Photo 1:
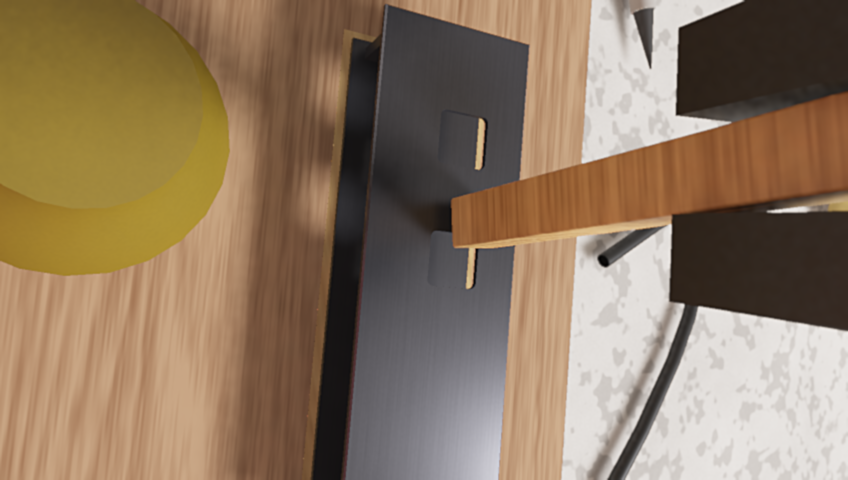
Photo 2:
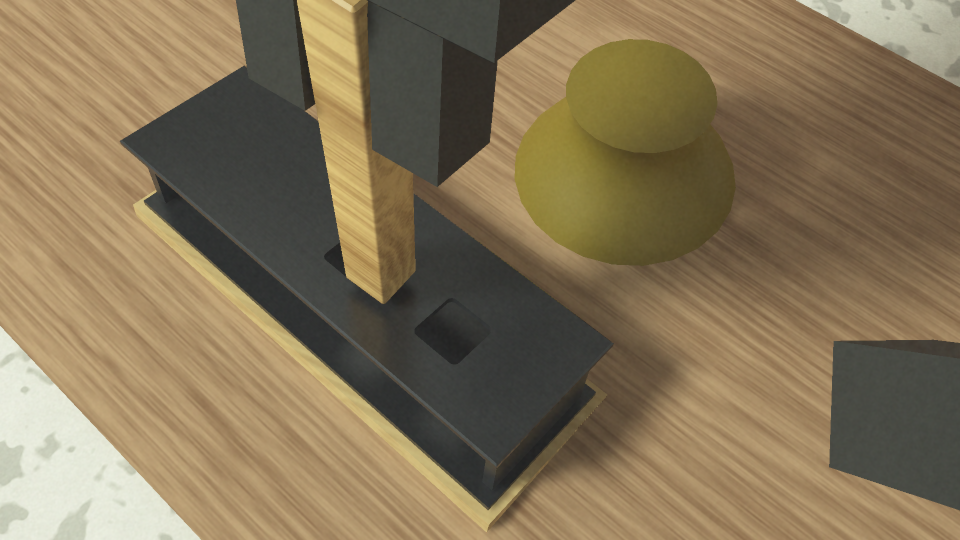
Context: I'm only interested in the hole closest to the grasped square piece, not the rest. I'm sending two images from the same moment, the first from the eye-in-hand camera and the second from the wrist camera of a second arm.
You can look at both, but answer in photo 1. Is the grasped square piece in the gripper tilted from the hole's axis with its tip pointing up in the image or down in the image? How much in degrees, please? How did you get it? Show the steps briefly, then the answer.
Tip at [471, 223]
50 mm back along its center line: [651, 188]
If it were straight, that would be at [629, 207]
The difference has a component of 19.2 px up in the image
At about 6.36 px/mm, that's 19.2 / 6.36 = 3.0 mm
Its back end leans asin(3.0 / 50) = 3° that way, so its tip points down in the image
Answer: down, 3 degrees

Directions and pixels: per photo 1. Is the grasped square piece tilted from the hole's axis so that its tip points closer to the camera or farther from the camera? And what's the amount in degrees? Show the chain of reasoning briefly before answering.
If it were straight, the grasped square piece would be seen about 29° from end-on
It's seen about 36° from end-on
Its back end leans 36 - 29 = 7° farther from the camera, so its tip points closer to the camera
Answer: closer, 7 degrees

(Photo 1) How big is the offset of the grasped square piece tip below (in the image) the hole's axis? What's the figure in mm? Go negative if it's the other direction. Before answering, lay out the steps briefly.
Tip at [471, 223], hole at [453, 260]
Gap along the axis ≈ 3.4 mm
Pushed straight in, it lands at [464, 224]
Its miss has a component of 35.0 px up in the image
Scale that way ≈ 4.28 px/mm
Offset = 35.0 / 4.28 = 8.2 mm
Answer: -8.2

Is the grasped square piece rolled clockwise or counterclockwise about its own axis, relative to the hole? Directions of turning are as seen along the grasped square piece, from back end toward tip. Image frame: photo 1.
counterclockwise

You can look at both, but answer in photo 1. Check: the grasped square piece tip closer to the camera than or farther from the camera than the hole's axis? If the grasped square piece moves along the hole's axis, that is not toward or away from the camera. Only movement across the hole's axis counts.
farther

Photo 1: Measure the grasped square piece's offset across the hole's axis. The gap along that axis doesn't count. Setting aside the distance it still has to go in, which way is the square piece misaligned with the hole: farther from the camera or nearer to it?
Farther
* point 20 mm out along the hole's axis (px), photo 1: [499, 260]
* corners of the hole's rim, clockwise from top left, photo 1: [431, 230], [479, 235], [475, 289], [426, 285]
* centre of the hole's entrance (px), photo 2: [361, 256]
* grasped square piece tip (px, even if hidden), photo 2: [381, 274]
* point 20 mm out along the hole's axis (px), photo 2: [356, 199]
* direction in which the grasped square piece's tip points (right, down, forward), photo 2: [-0.05, 0.47, 0.88]
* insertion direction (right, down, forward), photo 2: [-0.06, 0.57, 0.82]
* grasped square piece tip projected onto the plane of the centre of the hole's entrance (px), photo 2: [381, 282]

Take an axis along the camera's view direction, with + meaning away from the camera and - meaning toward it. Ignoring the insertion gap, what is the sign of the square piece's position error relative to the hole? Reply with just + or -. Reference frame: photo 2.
-

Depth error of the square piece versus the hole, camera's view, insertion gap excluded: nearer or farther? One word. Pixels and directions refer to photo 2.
nearer
